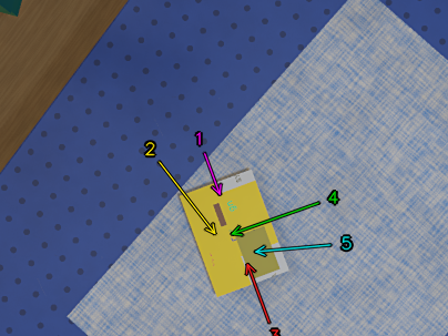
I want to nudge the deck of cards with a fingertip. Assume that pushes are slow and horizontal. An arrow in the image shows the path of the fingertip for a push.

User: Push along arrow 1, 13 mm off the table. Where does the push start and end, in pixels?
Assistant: From [204, 153] to [219, 194]

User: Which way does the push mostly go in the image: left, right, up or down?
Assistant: down

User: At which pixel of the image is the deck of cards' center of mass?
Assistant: [234, 232]

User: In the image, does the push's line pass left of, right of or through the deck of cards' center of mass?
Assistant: Through it

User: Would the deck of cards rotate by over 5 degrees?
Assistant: No
